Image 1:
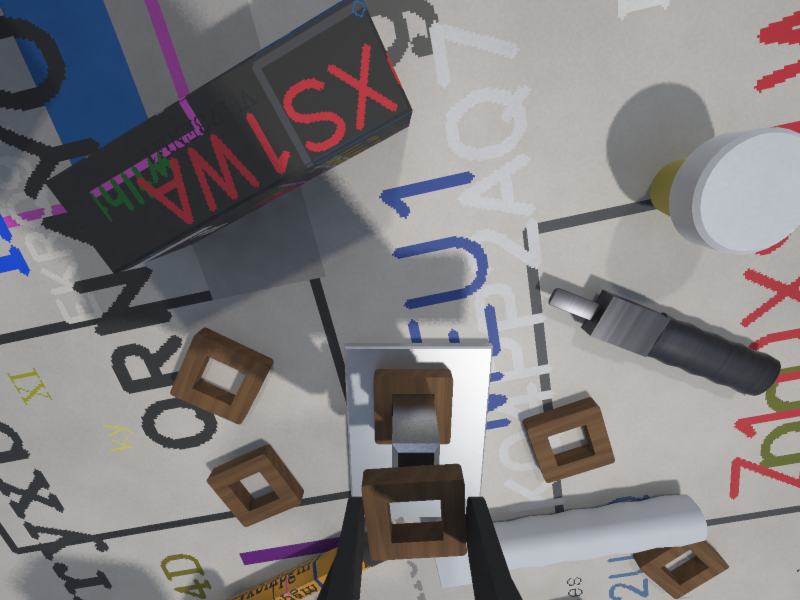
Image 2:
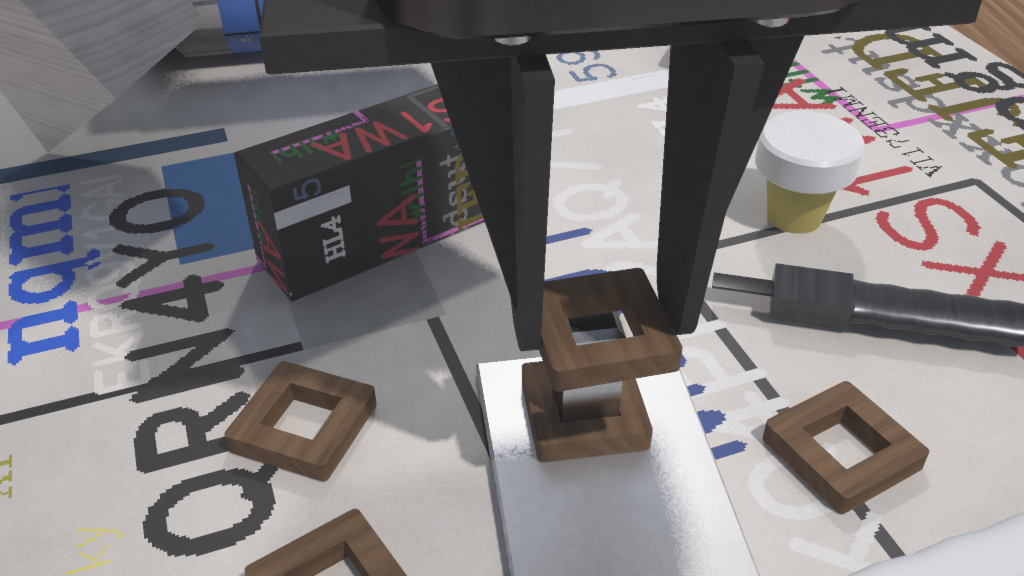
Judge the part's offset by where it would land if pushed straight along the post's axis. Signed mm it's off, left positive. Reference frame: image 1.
1 mm

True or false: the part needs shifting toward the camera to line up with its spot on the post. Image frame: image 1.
True

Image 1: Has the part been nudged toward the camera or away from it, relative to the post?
Away from it

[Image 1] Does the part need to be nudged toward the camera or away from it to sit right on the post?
Toward it

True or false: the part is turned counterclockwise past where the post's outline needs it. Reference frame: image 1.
True

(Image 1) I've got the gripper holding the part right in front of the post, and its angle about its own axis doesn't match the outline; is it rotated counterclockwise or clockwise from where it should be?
It's rotated 4.4° counterclockwise from where it should be.

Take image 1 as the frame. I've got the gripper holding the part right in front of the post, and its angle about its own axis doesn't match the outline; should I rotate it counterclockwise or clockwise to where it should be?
Rotate it 4.4° clockwise.

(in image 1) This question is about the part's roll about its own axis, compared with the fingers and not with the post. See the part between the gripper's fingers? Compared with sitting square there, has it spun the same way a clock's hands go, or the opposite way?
It has spun the opposite way to a clock's hands, by 4.4°.
